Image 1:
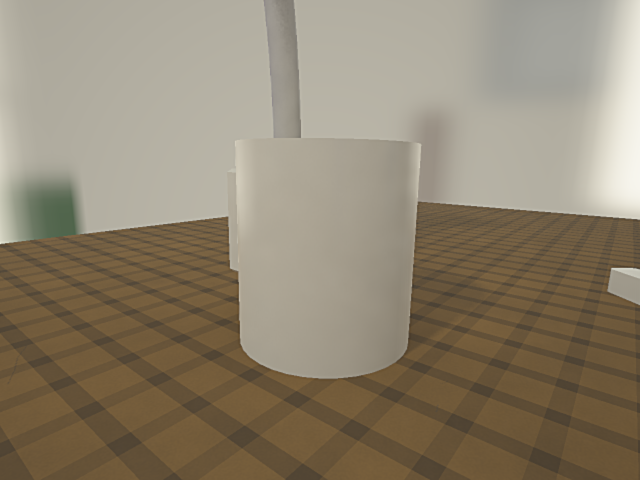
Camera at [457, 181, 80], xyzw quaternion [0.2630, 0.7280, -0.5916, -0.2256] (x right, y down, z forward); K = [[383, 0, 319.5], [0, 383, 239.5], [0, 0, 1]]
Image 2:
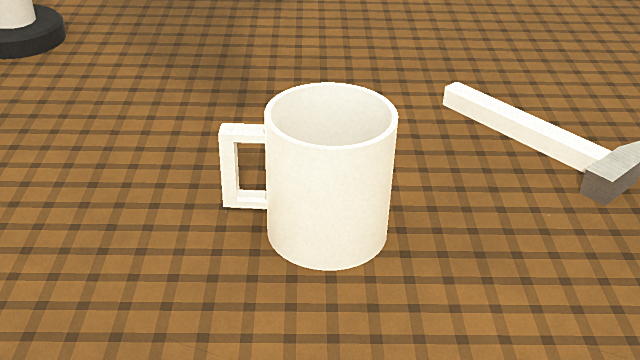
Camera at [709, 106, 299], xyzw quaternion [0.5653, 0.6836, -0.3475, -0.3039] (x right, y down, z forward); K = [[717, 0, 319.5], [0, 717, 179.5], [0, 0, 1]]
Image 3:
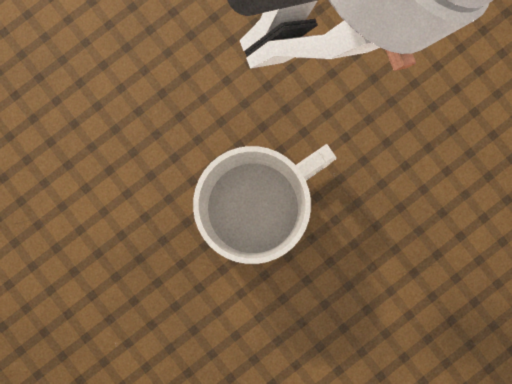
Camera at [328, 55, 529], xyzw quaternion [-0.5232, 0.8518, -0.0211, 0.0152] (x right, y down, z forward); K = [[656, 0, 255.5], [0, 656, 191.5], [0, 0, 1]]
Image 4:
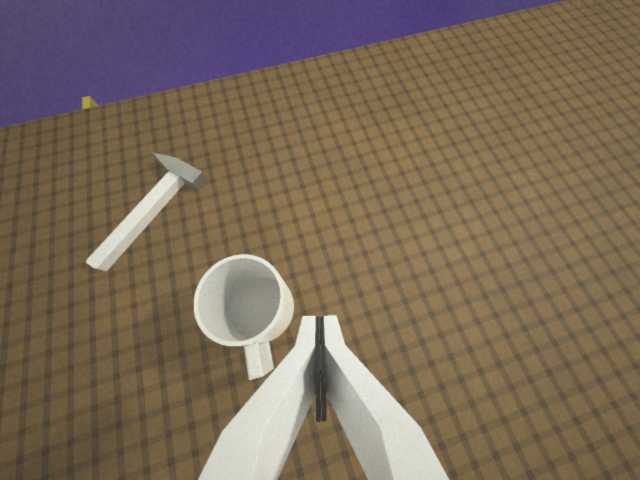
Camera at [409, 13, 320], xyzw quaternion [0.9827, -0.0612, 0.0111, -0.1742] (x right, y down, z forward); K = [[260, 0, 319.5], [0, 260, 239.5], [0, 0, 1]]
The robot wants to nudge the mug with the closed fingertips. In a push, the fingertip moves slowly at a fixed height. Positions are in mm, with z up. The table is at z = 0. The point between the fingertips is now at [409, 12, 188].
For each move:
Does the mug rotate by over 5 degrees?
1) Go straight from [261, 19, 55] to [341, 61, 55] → Yes
